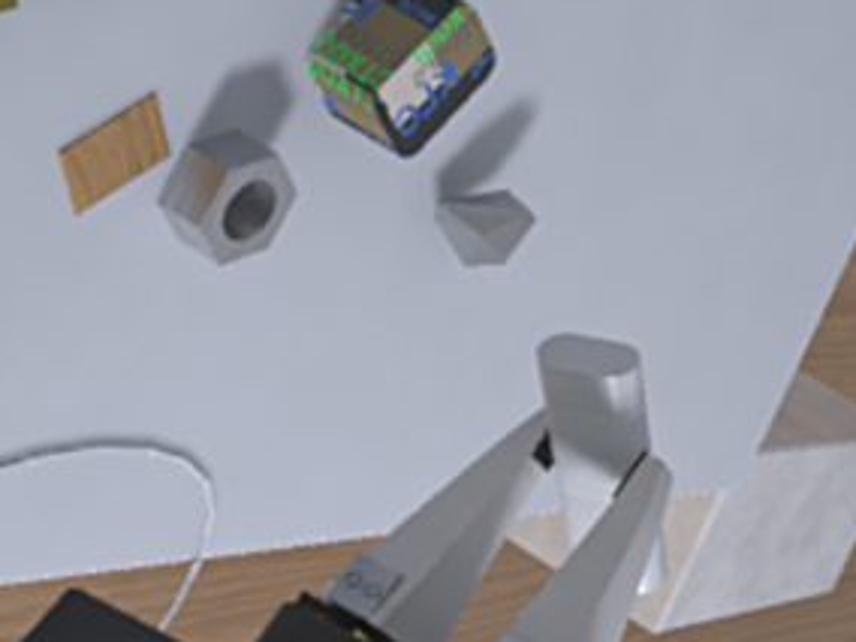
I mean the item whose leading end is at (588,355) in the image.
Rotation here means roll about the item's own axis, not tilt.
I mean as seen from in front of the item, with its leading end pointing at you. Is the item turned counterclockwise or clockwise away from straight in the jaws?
Counterclockwise
